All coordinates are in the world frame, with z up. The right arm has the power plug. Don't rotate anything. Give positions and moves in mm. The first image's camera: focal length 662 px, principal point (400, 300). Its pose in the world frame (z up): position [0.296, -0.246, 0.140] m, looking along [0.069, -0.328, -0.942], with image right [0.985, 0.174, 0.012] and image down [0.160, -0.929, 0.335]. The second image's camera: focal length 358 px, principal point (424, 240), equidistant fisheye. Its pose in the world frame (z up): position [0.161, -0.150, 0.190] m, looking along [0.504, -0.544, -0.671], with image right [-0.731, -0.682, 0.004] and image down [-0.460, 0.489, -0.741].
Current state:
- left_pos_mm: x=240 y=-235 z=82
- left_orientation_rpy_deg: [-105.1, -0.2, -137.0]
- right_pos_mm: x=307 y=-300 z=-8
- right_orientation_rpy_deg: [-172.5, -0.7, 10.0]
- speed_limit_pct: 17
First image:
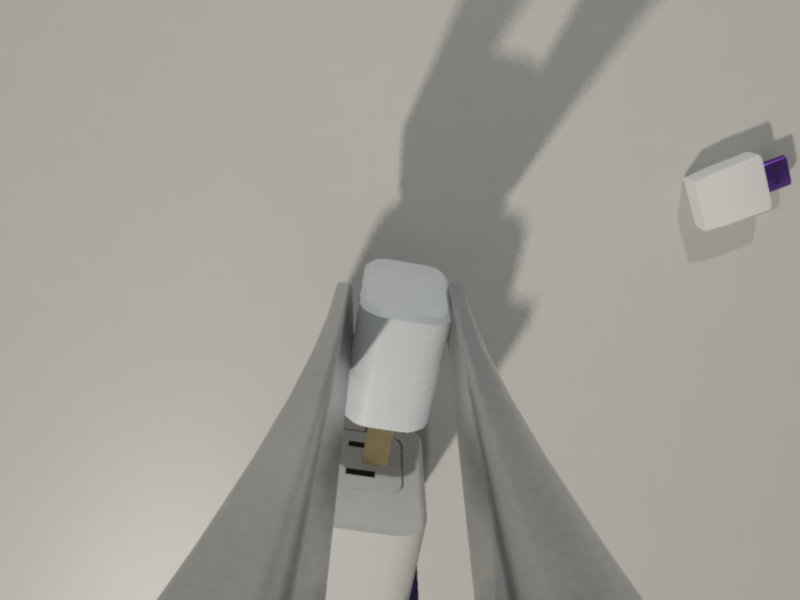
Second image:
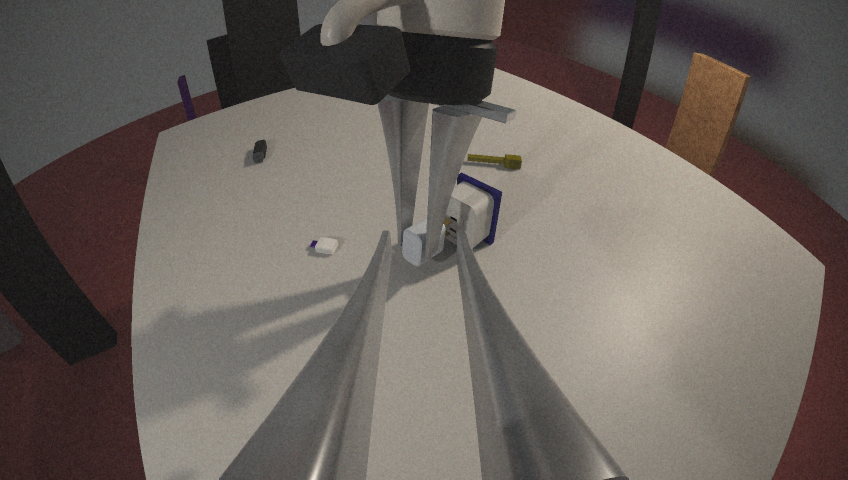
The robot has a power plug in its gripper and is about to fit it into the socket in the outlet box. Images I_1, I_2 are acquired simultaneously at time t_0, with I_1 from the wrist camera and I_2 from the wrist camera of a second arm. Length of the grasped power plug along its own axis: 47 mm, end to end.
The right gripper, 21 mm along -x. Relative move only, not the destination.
x=-21 y=0 z=0
